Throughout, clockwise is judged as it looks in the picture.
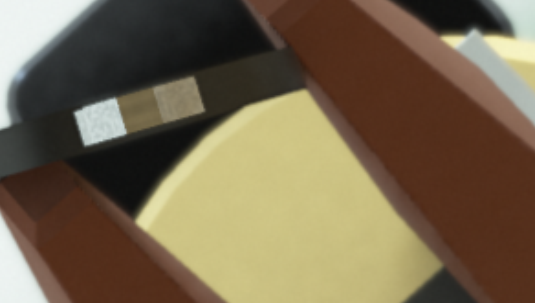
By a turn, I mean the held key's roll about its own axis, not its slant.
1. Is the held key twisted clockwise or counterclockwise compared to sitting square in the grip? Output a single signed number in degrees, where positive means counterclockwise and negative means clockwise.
-25.3

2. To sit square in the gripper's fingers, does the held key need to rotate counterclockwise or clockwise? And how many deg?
counterclockwise, 25.3°
